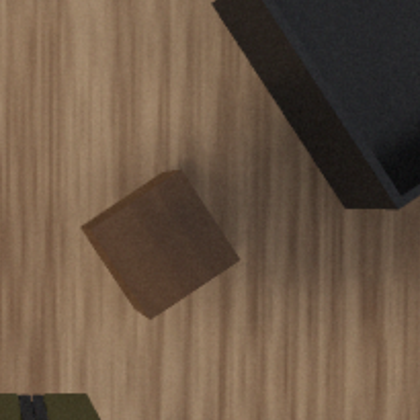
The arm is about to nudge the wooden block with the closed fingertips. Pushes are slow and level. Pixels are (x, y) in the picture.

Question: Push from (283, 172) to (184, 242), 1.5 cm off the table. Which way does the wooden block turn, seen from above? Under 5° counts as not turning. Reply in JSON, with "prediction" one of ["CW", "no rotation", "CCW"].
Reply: {"prediction": "CW"}
